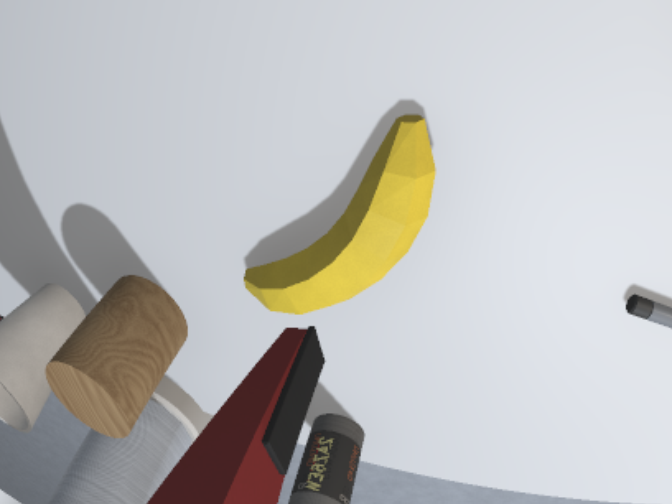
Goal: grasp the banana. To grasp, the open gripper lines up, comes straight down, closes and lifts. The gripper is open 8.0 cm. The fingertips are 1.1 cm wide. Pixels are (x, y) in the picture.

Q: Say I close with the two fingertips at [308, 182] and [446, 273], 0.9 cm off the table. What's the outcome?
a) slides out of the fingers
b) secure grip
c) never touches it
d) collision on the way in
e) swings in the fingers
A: b
